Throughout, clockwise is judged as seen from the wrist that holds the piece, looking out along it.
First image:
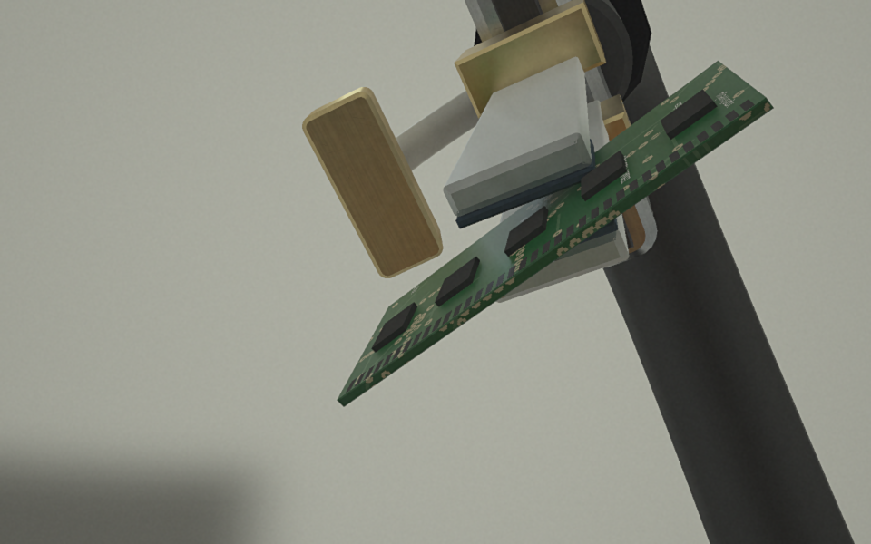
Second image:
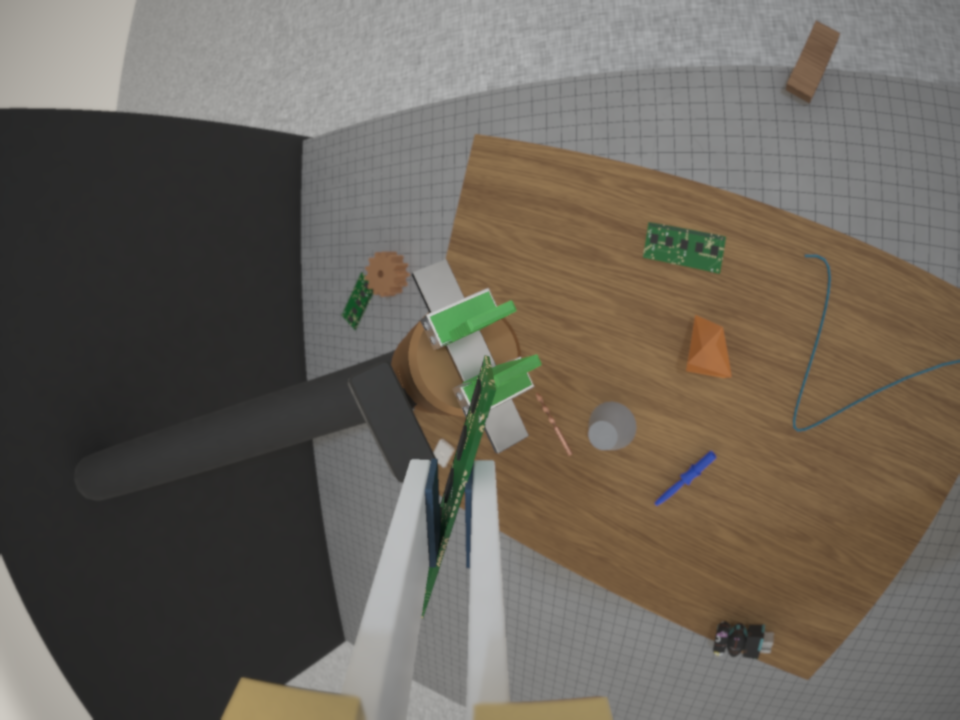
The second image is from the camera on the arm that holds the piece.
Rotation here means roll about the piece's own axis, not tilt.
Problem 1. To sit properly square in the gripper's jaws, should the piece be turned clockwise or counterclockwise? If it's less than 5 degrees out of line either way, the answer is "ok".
Counterclockwise

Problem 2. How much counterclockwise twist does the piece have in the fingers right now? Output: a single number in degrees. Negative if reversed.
-16.1
